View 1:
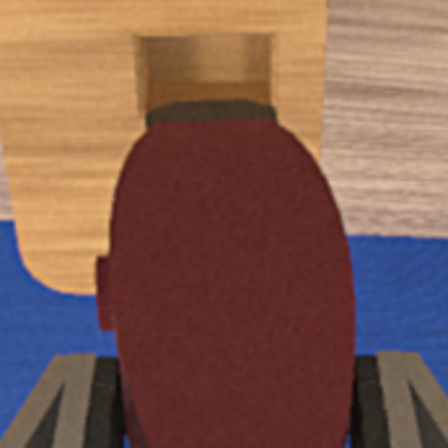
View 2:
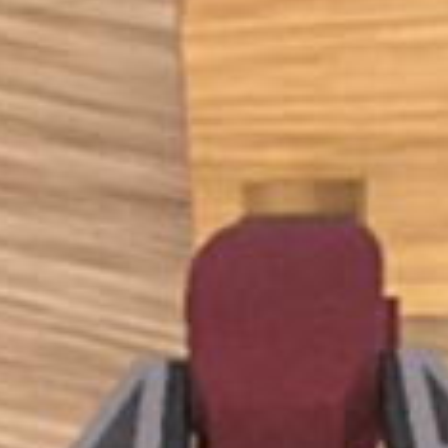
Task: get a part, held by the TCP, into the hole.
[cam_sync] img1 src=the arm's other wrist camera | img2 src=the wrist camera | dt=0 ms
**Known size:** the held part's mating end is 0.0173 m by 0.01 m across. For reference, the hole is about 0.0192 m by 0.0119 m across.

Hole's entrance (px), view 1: [207, 76]
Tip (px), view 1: [208, 117]
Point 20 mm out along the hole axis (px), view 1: [204, 145]
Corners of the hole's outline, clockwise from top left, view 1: [138, 38], [273, 37], [272, 113], [143, 114]
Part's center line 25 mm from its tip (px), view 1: [220, 225]
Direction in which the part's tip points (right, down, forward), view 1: [-0.08, -0.68, 0.73]
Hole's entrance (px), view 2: [301, 217]
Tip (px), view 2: [301, 231]
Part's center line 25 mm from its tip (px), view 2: [293, 295]
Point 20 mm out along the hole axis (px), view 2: [306, 271]
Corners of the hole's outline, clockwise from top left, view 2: [239, 185], [361, 180], [362, 248], [243, 253]
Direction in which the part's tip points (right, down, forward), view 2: [0.05, -0.44, 0.89]
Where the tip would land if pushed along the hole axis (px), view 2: [299, 208]
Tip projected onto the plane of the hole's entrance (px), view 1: [209, 87]
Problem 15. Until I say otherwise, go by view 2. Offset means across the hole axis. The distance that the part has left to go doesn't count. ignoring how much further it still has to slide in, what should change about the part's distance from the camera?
make it farther
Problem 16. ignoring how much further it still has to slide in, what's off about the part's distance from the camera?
it's too close
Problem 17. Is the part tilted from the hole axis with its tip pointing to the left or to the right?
Right
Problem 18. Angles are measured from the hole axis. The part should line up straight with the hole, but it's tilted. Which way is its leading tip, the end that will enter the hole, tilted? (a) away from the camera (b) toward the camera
a
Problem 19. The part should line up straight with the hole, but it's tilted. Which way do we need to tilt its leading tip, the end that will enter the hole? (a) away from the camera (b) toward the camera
b
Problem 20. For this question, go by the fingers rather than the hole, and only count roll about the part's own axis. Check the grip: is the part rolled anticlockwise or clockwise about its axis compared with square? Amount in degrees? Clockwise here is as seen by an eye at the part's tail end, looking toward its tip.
0°
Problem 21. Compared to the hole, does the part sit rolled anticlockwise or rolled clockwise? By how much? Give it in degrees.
0°
